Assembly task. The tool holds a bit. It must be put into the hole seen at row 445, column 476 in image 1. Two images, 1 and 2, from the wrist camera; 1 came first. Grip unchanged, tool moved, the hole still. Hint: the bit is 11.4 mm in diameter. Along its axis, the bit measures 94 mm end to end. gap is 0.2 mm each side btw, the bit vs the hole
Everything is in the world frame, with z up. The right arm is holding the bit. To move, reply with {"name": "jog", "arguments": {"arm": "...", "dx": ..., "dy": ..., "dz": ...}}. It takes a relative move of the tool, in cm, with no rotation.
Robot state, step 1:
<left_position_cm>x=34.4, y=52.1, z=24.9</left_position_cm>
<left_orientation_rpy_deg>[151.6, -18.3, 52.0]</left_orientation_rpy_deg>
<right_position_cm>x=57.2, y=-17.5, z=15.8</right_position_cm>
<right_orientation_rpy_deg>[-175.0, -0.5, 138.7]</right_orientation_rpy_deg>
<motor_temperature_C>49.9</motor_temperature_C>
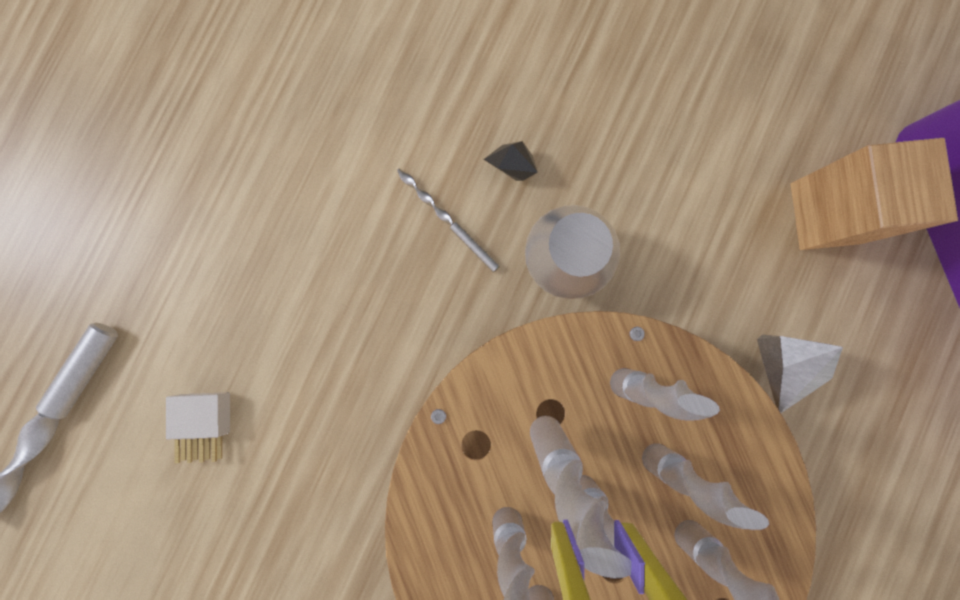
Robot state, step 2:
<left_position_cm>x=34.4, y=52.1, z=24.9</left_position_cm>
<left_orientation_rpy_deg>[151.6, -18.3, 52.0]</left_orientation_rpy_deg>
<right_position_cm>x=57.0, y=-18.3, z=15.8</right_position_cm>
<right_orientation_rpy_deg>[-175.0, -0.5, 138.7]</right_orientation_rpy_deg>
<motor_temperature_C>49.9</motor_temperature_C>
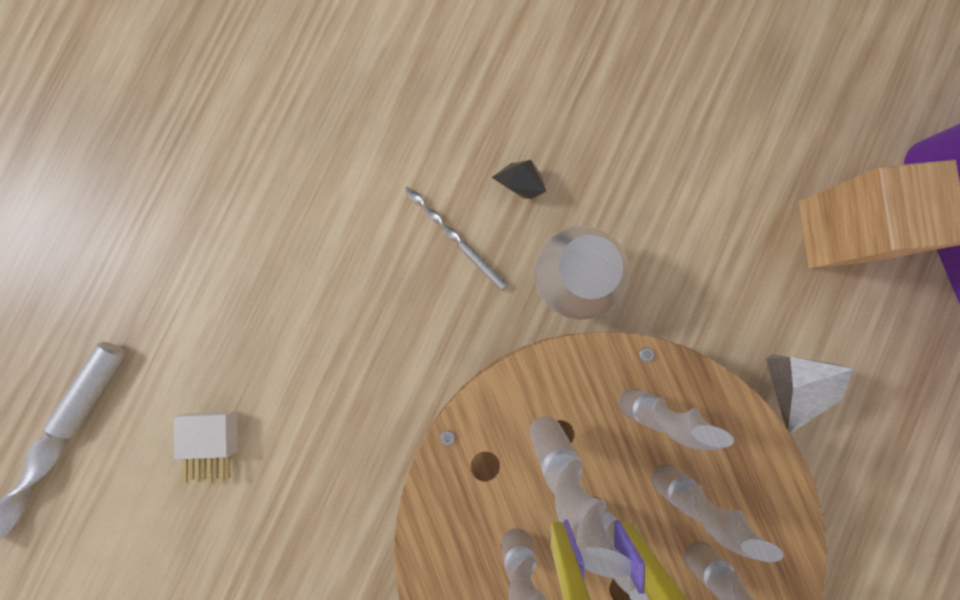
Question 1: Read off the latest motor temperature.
49.9 C

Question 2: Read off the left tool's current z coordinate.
24.9

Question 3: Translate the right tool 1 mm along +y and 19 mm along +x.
{"name": "jog", "arguments": {"arm": "right", "dx": 1.9, "dy": 0.1, "dz": 0.0}}
